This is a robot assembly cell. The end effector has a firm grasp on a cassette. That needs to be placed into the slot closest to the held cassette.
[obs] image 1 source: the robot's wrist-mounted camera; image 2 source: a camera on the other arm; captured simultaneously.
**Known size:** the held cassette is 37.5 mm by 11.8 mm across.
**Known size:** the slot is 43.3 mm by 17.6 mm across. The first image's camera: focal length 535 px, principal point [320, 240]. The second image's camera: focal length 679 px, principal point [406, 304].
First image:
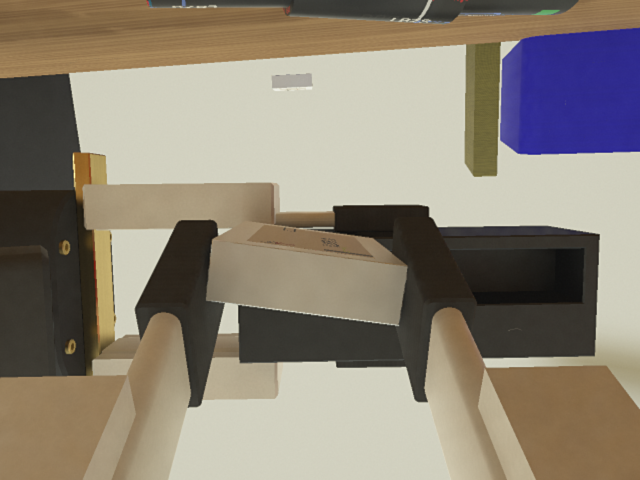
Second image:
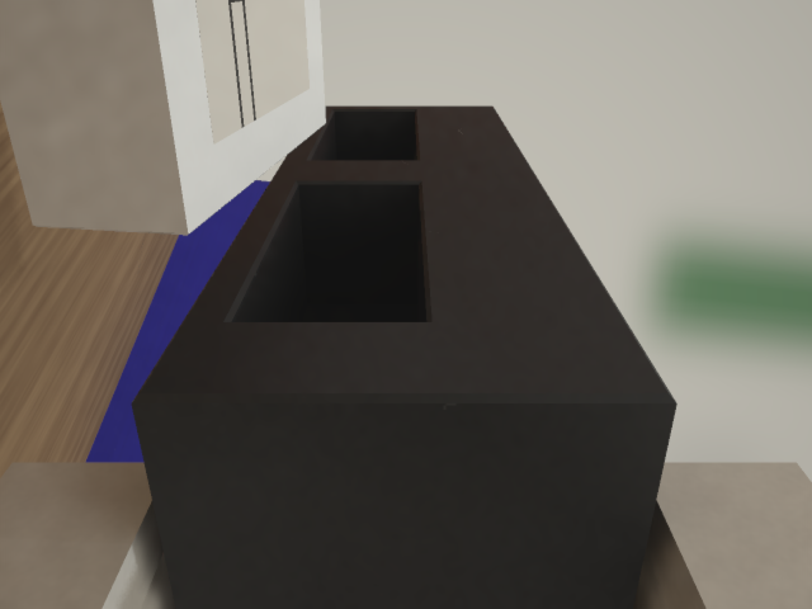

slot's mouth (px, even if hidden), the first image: [343, 279]
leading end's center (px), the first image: [306, 249]
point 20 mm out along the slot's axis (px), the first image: [348, 291]
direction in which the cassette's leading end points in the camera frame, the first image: [-0.03, -0.10, 0.99]
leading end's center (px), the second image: [215, 163]
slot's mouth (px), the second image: [347, 234]
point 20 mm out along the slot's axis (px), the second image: [339, 54]
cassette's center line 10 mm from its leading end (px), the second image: [201, 51]
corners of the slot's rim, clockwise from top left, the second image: [298, 181], [418, 181], [426, 319], [229, 319]
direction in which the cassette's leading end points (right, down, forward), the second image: [0.00, 0.89, 0.45]
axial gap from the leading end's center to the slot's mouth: 12 mm
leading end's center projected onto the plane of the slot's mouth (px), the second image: [229, 274]
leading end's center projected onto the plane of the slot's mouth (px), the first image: [306, 245]
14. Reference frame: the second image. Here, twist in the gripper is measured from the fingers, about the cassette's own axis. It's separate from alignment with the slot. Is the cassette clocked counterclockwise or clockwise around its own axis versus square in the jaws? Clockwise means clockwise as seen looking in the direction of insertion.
clockwise
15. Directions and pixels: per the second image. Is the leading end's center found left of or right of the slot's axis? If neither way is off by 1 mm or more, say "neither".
left
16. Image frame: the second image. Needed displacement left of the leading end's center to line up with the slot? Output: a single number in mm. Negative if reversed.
-13
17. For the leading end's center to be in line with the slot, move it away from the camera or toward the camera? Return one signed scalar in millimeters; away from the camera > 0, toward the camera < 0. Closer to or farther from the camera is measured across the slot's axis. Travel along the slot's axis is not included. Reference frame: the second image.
9
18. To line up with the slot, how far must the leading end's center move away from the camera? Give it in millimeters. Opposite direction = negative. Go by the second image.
9
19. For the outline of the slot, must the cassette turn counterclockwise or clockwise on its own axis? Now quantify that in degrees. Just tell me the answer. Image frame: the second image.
counterclockwise, 9 deg
